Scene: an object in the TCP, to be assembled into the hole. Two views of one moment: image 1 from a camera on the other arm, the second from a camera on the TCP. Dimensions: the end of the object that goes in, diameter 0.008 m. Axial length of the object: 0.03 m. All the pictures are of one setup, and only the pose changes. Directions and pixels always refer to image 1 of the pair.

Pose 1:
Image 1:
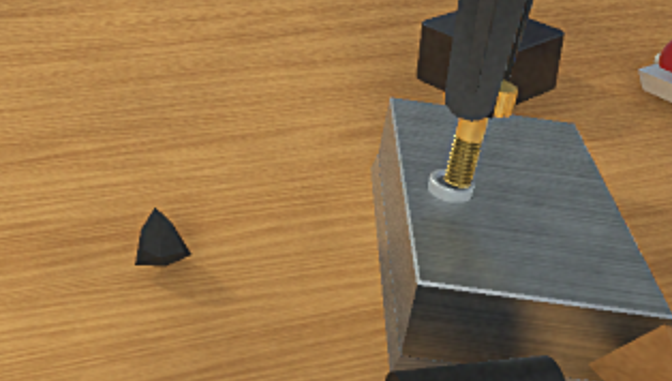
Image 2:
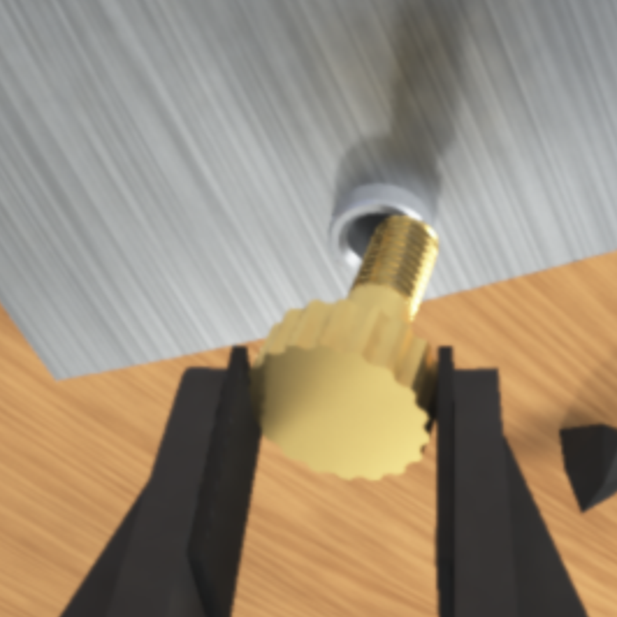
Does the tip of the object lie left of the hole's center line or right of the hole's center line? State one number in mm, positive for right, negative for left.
1.5

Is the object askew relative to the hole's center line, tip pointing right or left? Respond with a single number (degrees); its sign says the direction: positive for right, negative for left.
-1

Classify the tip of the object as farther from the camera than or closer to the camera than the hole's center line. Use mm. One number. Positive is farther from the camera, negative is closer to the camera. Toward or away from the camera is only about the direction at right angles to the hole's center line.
-4.0

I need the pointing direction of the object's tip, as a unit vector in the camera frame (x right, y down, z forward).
[-0.20, 0.95, 0.25]

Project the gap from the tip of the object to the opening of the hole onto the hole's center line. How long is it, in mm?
1.6 mm

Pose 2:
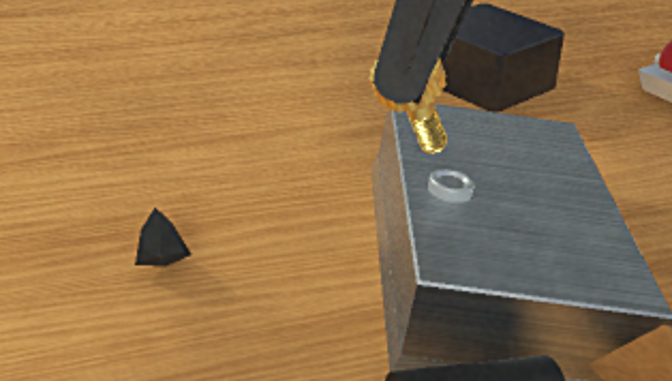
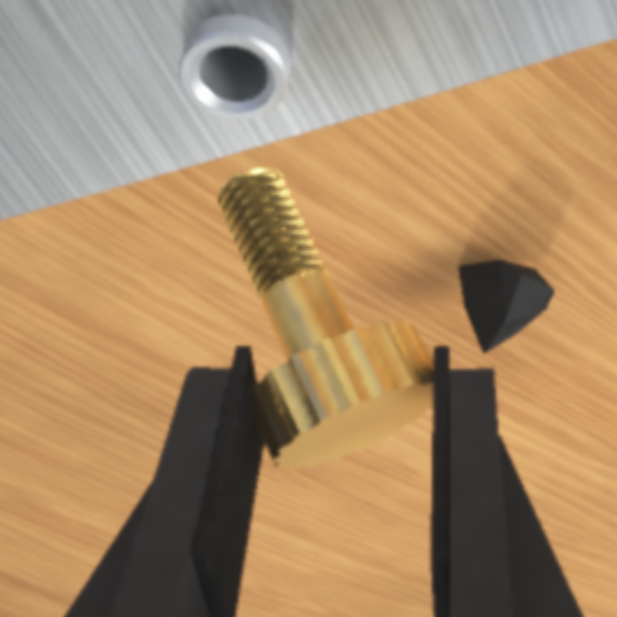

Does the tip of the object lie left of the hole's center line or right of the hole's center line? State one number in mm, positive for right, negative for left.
-7.2

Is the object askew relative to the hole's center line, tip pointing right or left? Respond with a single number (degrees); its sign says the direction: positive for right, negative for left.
23

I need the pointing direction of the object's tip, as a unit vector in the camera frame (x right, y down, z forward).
[0.35, 0.71, 0.61]

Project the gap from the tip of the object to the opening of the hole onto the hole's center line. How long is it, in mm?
10.5 mm

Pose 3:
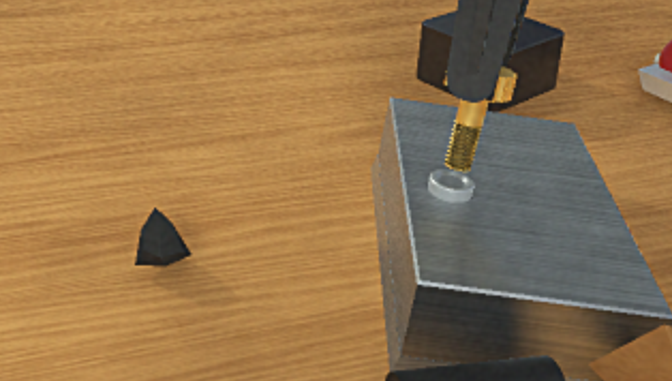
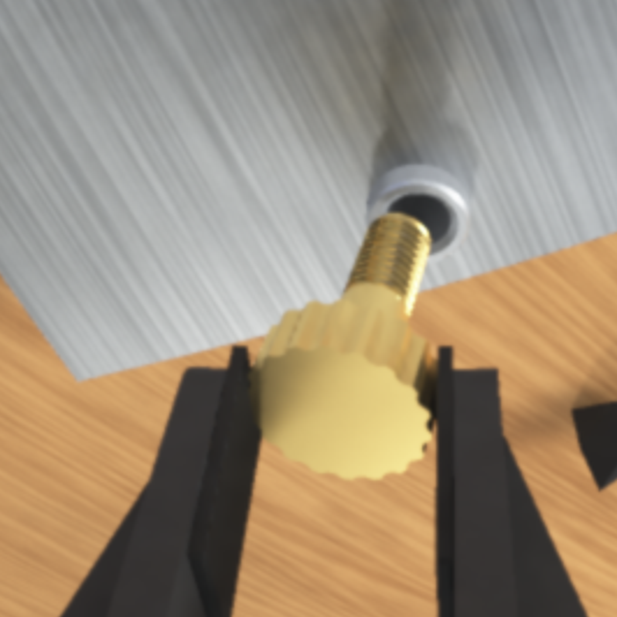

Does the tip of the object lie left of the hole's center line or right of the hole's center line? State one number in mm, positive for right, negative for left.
0.6

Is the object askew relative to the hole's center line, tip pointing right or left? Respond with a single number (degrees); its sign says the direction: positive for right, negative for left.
-1

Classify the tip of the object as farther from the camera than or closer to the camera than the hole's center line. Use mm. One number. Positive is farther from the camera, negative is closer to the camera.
2.1

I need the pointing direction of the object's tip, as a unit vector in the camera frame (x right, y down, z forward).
[-0.21, 0.95, 0.23]

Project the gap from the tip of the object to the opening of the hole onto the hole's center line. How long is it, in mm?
3.2 mm

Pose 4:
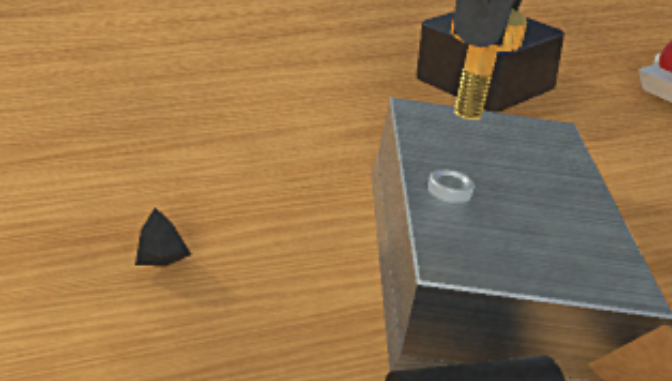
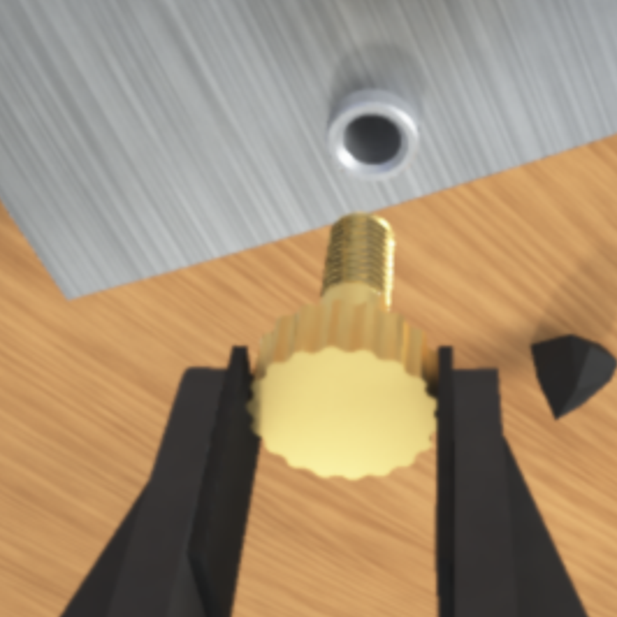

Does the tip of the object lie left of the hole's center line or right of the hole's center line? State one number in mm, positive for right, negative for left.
0.0

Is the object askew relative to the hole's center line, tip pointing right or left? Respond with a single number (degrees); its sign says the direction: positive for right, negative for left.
0

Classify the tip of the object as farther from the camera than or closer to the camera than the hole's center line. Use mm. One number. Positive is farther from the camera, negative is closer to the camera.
0.0

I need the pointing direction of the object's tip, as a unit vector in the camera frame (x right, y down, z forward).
[-0.15, 0.91, 0.38]

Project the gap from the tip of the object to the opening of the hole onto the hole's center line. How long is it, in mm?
21.1 mm

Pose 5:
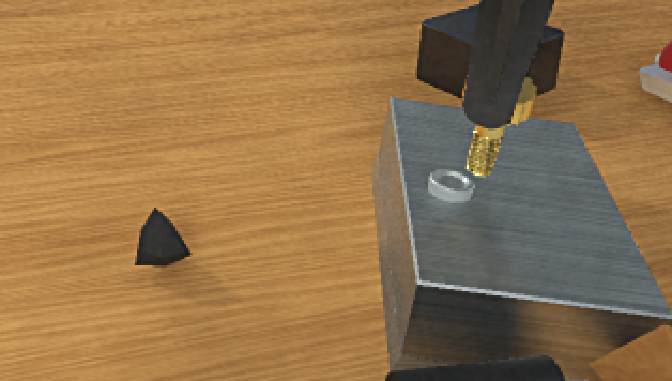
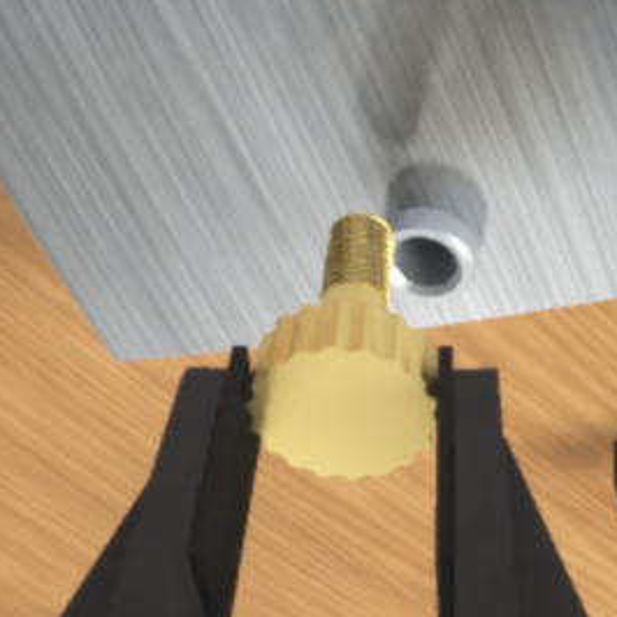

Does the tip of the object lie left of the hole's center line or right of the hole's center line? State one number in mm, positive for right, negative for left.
6.6

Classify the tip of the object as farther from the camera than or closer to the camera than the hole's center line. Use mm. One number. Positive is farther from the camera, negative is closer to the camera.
6.1

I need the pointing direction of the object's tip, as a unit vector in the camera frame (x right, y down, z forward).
[-0.10, 0.82, 0.56]

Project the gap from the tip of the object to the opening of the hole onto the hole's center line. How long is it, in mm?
2.6 mm

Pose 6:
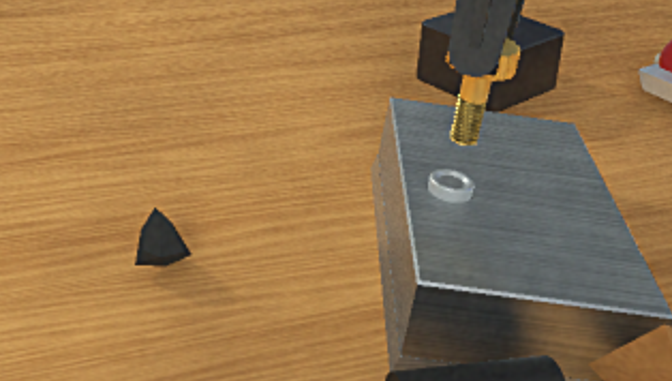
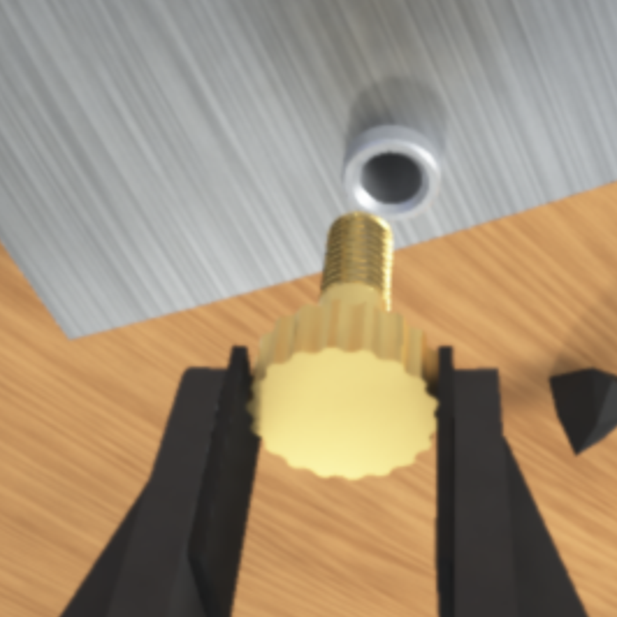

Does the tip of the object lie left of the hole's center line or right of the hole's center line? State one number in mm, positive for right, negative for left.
0.5

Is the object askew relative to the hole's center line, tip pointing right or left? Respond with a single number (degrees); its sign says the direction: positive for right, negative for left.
0

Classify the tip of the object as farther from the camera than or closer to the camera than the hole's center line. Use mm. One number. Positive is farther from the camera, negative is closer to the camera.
3.2

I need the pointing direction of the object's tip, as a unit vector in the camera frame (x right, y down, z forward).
[-0.14, 0.91, 0.39]

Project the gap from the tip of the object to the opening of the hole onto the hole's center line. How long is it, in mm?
11.5 mm
